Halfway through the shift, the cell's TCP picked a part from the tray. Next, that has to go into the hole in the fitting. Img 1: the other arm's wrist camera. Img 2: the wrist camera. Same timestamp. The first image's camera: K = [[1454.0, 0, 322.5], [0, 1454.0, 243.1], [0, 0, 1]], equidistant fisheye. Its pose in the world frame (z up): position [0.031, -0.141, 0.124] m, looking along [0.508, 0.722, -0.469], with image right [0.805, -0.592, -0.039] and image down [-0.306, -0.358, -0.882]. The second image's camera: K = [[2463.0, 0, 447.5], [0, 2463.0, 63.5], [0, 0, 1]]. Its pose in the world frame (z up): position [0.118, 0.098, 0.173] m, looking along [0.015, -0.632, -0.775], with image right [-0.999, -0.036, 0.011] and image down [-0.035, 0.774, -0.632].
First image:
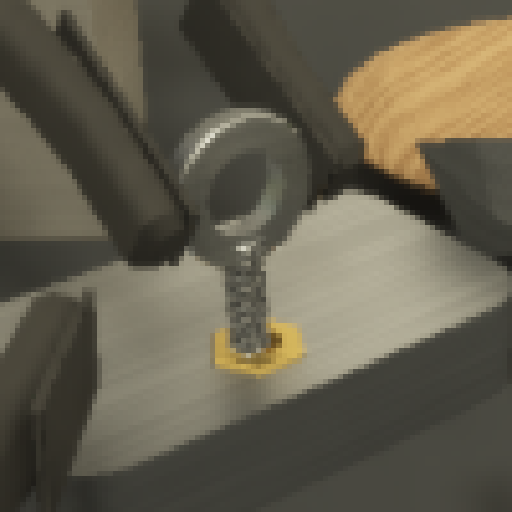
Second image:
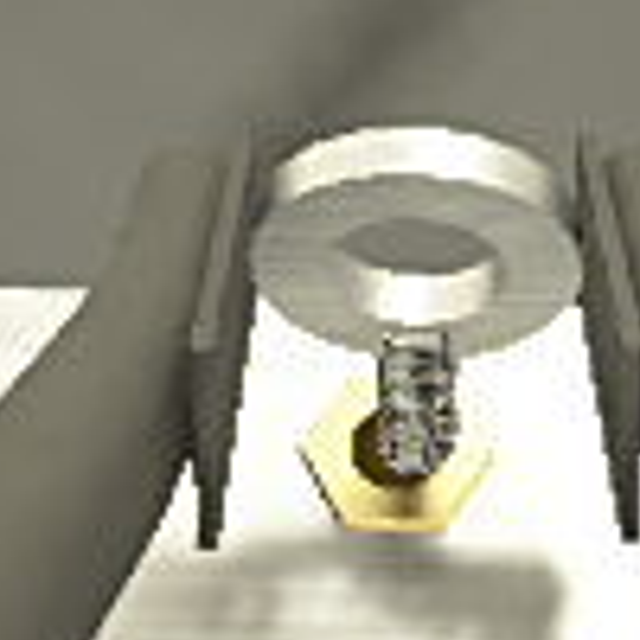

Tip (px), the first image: [249, 345]
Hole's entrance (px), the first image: [257, 341]
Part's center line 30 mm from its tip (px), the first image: [236, 148]
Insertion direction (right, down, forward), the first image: [0.04, 0.88, 0.47]
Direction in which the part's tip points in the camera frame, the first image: [0.03, 0.88, 0.47]
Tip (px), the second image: [418, 440]
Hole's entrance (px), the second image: [396, 446]
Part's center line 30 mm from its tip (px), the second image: [416, 196]
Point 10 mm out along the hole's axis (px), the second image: [395, 372]
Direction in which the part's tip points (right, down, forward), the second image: [0.00, 0.63, 0.78]
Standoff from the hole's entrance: 0.2 mm
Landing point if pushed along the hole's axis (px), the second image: [418, 442]
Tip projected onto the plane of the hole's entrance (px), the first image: [249, 346]
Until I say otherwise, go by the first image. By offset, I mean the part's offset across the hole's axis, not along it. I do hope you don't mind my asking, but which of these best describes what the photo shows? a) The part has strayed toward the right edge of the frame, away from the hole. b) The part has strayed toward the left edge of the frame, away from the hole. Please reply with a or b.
b
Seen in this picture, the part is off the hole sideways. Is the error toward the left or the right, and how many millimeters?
Toward the left, 1.1 mm
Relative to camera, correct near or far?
Far
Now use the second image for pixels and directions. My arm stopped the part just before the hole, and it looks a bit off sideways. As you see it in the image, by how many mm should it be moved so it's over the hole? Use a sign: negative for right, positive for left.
+1.6 mm
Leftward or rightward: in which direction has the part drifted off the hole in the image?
Rightward
